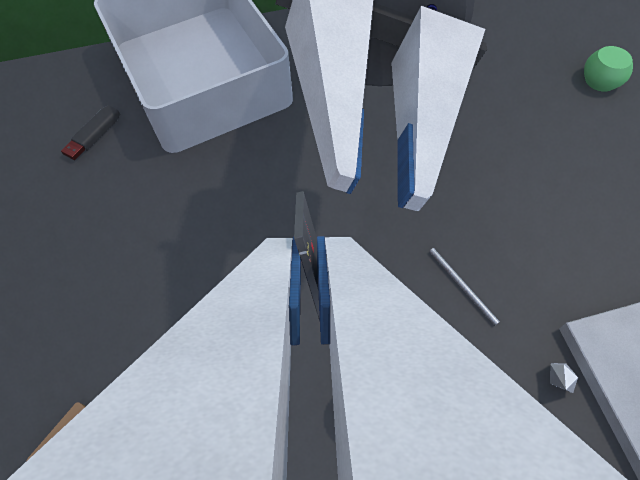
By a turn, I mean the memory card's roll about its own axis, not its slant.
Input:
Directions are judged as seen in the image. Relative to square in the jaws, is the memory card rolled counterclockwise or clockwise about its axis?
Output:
counterclockwise

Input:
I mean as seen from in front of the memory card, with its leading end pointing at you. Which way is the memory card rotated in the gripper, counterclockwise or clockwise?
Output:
clockwise

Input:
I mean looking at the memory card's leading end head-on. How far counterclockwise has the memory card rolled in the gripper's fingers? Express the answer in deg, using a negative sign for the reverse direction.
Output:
-14

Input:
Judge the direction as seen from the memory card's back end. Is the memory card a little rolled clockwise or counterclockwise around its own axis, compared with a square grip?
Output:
counterclockwise

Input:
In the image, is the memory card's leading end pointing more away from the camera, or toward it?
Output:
away
